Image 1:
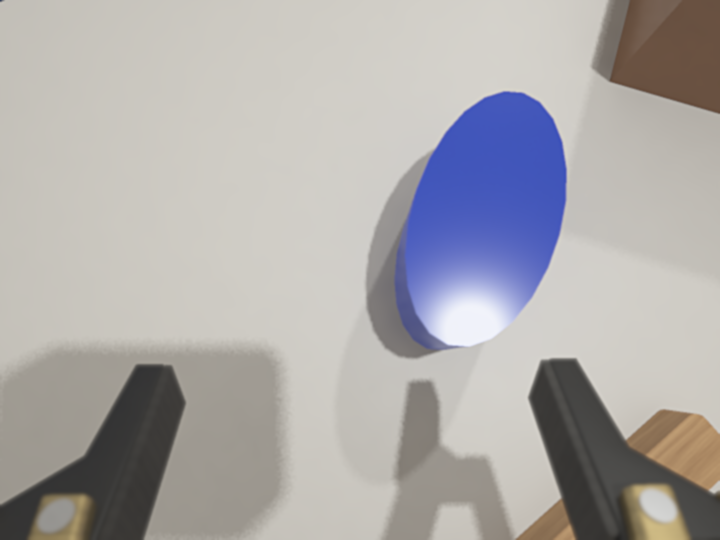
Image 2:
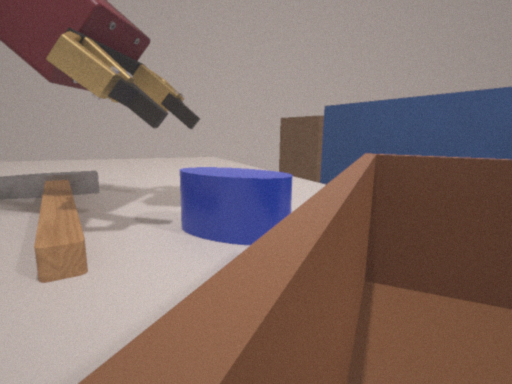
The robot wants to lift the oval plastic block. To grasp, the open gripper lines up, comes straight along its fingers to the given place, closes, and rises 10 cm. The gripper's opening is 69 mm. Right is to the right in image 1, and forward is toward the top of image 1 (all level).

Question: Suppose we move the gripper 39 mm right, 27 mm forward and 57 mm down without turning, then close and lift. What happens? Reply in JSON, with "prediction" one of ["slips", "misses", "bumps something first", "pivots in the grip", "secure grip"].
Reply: {"prediction": "secure grip"}

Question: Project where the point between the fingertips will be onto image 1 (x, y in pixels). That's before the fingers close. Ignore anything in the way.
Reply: [477, 288]

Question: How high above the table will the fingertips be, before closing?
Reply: 12 mm

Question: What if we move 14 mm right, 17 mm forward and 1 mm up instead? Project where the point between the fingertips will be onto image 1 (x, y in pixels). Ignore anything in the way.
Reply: [425, 292]
